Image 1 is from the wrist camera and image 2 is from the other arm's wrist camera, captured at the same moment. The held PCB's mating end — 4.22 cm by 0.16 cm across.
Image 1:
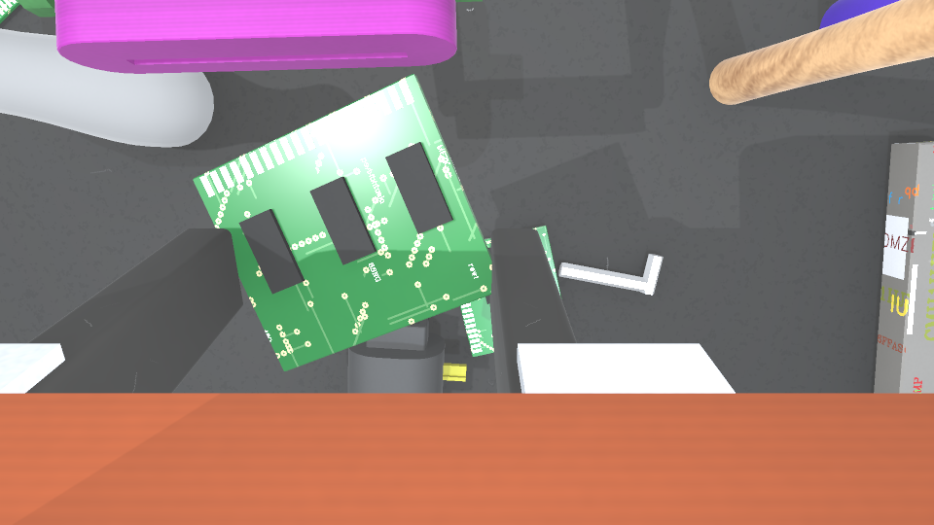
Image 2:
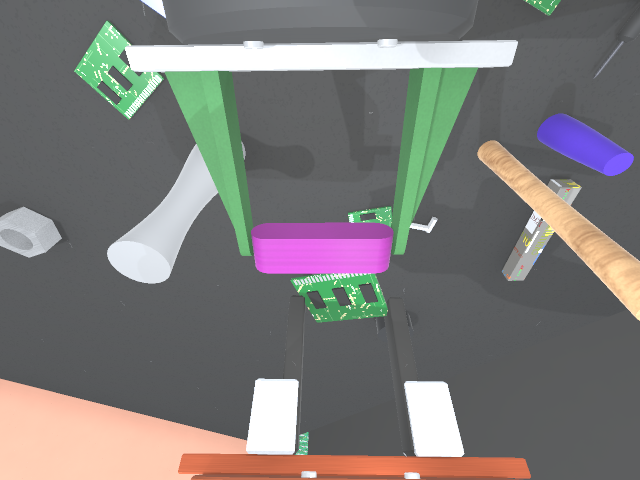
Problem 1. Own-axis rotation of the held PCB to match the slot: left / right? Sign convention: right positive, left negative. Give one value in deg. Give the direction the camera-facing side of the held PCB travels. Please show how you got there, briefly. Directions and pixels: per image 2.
Across its leading end, its midline runs from [291, 279] to [371, 266]
Matched to the slot, that would run from [290, 284] to [370, 260]
So it's rolled about 10° left
Final answer: 10
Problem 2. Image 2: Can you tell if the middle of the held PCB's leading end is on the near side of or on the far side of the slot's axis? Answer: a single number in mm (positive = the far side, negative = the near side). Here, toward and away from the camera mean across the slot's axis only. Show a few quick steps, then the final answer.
Image 2: leading end at [329, 273], slot at [323, 262]
Image 1: leading end at [299, 128], slot at [268, 58]
Let g be the gap along the axis, d the offset away from image 2's camera, and s the offset to the right in image 2
s ≈ 3.0 mm
In image 2 it looks 5.3 mm out along the axis: 0.82 g - 0.57 d + 0.01 s = 5.3
In image 1 it looks 10.4 mm out along the axis: 0.95 g + 0.29 d - 0.11 s = 10.4
Solving: g = 9.8 mm, d = 4.9 mm
Final answer: 4.9
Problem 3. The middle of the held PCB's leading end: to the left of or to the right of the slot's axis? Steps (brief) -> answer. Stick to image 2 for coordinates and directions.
Leading end at [329, 273], slot at [323, 262]
Gap along the axis ≈ 9.8 mm
Pushed straight in, it lands at [329, 256]
Its miss has a component of 6.5 px right
Scale that way ≈ 2.18 px/mm
Offset = 6.5 / 2.18 = 3.0 mm
Final answer: right
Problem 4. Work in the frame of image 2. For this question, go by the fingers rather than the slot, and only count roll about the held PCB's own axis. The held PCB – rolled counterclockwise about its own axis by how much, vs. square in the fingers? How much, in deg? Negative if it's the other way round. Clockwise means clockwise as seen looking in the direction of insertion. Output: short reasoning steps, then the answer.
Across its leading end, its midline runs from [291, 279] to [371, 266]
Square in the fingers, that would run from [290, 284] to [371, 261]
So it's rolled about 9° counterclockwise
Final answer: 9
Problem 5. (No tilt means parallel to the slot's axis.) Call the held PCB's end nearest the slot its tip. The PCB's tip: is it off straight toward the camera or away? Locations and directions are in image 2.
Toward, by 7°.
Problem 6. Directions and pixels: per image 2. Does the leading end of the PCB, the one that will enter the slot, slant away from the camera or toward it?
toward
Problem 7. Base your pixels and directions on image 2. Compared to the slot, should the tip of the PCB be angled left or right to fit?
Right.
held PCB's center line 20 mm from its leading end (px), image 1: [349, 240]
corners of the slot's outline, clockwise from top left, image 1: [125, 60], [406, 52], [407, 57], [134, 64]
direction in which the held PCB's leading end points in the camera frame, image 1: [-0.39, -0.91, -0.12]
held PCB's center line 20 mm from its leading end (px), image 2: [342, 299]
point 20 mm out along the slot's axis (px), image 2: [322, 295]
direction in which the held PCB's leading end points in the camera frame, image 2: [-0.36, -0.75, -0.55]
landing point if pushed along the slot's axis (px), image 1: [297, 68]
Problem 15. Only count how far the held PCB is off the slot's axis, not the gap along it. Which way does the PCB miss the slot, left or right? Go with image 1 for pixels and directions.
right
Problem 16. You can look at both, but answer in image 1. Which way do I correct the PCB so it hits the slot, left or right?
left
